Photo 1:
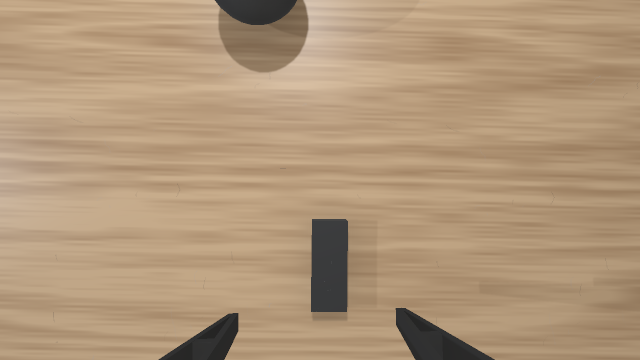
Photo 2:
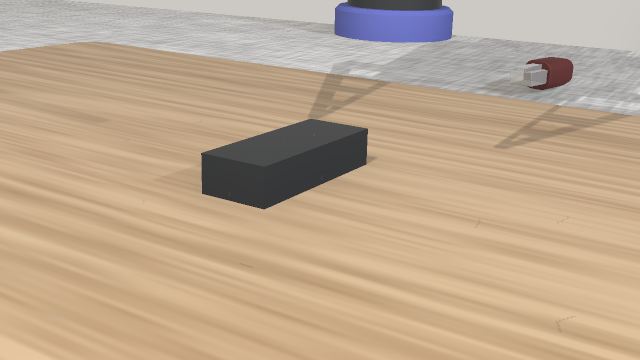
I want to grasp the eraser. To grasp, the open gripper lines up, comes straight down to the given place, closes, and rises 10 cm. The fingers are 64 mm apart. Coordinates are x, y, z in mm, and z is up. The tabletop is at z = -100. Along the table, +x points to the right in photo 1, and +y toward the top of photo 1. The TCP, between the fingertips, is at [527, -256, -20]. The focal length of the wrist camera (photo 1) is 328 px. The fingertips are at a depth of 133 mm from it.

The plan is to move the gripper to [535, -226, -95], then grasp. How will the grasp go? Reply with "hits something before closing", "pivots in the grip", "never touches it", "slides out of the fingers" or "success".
success

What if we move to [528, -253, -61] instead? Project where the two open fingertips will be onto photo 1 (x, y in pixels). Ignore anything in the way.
[258, 285] and [378, 281]

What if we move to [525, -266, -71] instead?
[255, 304] and [369, 300]

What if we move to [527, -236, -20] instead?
[238, 271] and [395, 267]

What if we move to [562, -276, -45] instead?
[323, 343] and [455, 338]

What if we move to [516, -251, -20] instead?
[211, 310] and [369, 305]

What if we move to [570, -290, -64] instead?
[336, 352] and [454, 348]
